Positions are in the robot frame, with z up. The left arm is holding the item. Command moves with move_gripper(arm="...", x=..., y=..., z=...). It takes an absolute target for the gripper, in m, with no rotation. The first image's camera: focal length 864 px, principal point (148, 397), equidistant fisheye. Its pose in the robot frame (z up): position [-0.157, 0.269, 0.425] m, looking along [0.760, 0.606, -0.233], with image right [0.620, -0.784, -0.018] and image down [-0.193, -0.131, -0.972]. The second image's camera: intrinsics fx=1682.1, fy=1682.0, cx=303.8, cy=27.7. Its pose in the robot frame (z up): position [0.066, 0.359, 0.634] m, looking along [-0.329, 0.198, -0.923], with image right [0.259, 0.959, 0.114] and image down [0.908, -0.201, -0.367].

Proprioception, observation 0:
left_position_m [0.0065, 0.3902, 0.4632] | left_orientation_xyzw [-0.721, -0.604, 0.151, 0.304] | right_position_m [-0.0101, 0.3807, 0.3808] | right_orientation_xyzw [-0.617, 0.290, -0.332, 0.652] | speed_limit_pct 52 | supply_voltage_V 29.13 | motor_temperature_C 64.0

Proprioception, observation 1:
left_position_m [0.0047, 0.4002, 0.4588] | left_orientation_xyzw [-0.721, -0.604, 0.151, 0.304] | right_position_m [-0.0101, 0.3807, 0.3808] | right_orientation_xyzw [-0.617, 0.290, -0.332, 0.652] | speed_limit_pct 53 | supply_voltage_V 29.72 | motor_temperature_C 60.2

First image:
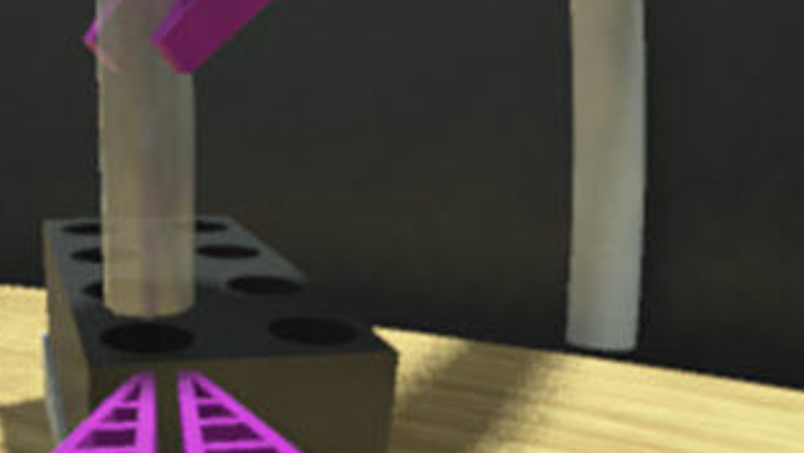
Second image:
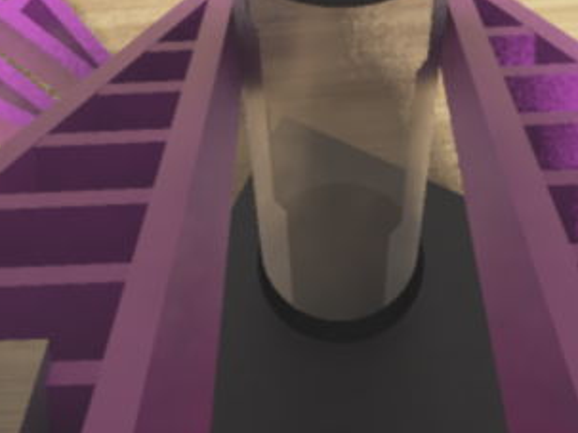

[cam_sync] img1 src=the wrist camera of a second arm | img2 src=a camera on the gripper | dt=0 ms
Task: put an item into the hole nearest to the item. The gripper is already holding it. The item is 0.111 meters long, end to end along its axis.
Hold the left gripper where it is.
move_gripper(arm="left", x=0.0047, y=0.4002, z=0.4588)

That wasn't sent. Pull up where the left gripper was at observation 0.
[0.0065, 0.3902, 0.4632]
